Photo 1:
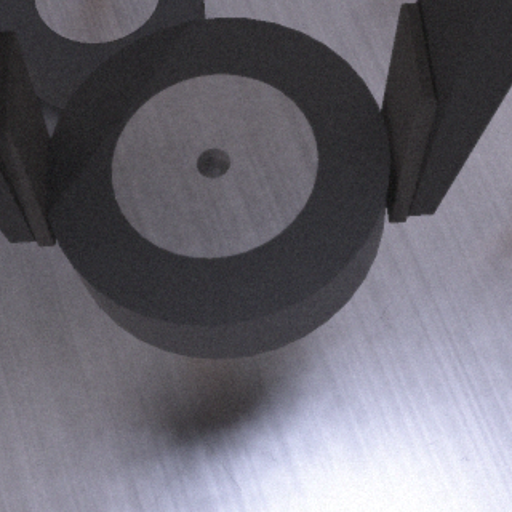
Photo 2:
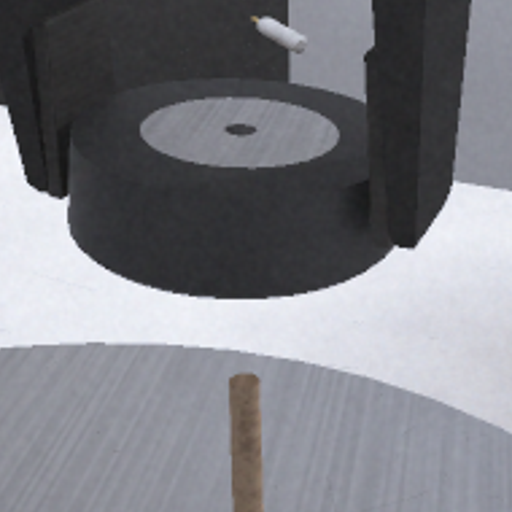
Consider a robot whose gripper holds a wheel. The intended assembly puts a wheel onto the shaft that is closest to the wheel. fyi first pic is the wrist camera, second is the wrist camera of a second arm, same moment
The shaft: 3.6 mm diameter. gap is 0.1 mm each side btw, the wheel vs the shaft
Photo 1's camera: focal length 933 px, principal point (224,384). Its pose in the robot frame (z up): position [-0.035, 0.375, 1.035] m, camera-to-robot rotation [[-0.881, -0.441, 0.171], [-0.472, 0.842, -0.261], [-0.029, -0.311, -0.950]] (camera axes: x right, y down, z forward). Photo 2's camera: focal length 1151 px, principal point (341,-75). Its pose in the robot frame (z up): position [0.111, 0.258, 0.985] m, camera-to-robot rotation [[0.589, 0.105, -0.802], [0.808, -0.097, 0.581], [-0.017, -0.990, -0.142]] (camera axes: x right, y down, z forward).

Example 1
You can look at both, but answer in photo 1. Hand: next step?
Swing the wheel's tail end 5° right, pivoting on its leading end. Shift the wheel 4.1 mm left and 7.2 mm away from the camera. Then push it straight on.
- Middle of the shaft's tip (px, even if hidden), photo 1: (195,224)
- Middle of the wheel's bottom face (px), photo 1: (224,212)
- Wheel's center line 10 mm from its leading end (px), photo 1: (215,171)
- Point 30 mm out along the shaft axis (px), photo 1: (180,99)
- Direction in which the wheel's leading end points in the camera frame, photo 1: [0.11, 0.30, 0.95]
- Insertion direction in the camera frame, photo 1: [0.03, 0.31, 0.95]
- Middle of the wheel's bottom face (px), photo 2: (235,221)
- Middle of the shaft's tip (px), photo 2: (244,381)
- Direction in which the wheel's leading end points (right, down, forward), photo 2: [-0.06, 0.98, 0.17]
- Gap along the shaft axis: 16.1 mm
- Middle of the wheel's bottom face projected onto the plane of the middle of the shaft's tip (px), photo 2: (239,345)
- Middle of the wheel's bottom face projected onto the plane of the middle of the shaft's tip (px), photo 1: (228,267)
